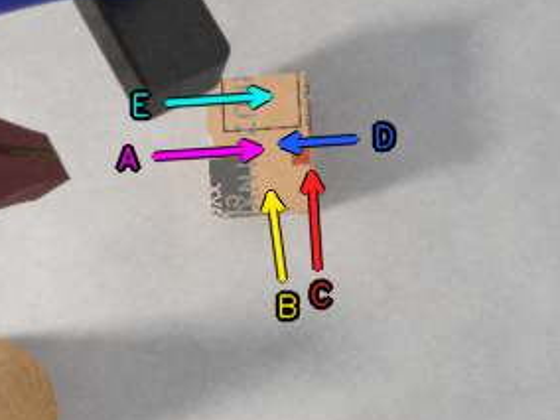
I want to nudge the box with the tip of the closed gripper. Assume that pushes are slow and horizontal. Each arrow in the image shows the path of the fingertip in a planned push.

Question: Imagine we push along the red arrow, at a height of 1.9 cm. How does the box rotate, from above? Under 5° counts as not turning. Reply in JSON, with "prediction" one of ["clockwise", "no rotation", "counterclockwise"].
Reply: {"prediction": "counterclockwise"}
